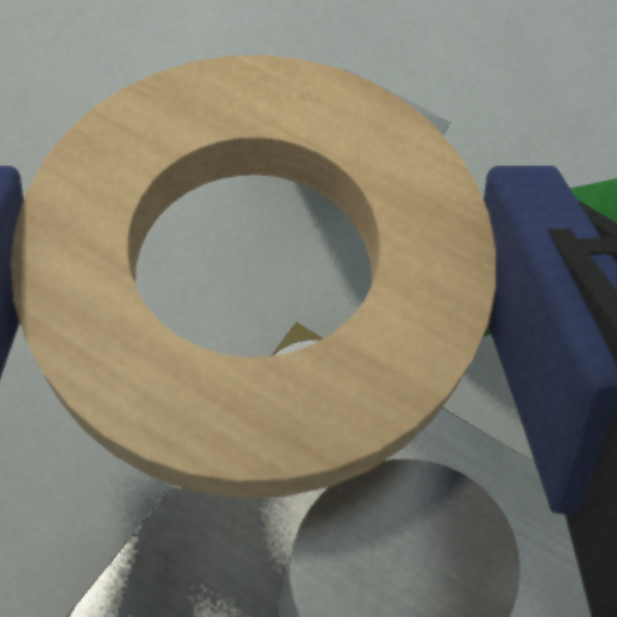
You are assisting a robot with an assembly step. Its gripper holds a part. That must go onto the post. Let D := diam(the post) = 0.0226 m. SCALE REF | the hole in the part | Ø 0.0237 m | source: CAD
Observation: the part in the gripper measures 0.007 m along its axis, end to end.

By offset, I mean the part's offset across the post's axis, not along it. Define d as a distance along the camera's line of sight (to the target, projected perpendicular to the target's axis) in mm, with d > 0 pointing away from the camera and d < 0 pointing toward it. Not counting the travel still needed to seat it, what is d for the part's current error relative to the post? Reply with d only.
23.7

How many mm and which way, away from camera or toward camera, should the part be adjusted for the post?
23.7 mm toward the camera.

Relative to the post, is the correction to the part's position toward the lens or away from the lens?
Toward the lens

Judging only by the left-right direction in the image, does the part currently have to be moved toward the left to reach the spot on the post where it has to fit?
No

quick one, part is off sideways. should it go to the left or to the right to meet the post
to the right
